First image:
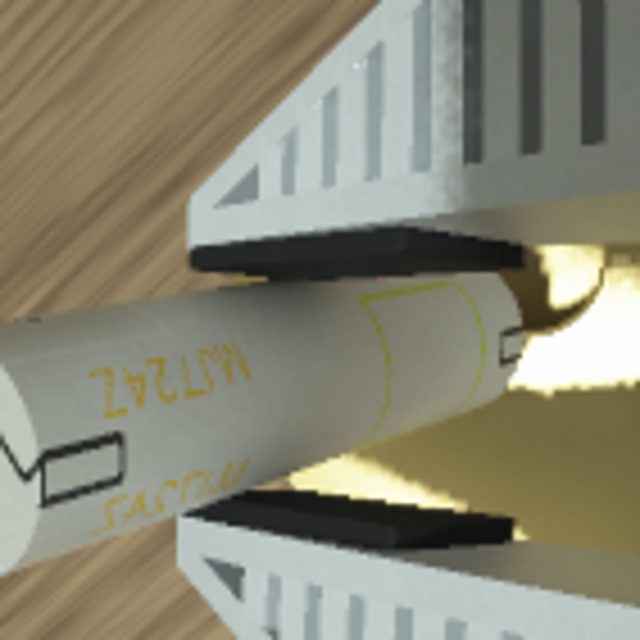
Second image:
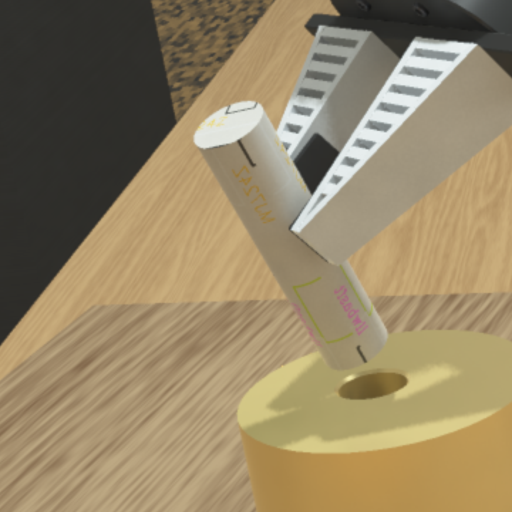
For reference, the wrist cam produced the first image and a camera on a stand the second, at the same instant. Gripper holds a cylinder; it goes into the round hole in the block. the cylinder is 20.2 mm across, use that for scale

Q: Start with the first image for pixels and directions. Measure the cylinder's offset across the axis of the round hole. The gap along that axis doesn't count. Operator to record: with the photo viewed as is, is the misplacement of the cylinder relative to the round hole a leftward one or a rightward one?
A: Leftward
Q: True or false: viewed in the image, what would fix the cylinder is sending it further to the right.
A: True
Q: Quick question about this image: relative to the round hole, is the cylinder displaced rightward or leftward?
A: It's displaced leftward.
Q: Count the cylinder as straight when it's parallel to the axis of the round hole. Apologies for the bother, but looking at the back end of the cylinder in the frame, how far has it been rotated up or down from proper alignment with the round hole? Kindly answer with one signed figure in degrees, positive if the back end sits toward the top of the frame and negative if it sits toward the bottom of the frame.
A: -6.1°
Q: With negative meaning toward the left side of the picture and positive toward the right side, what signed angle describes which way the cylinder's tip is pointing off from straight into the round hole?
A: +20.7°
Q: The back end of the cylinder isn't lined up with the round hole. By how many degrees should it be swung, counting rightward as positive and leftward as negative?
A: +20.7°
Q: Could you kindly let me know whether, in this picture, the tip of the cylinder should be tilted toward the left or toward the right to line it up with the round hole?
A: The tip should be tilted toward the left.
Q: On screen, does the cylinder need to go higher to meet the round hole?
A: Yes
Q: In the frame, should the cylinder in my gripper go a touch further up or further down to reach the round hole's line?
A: up
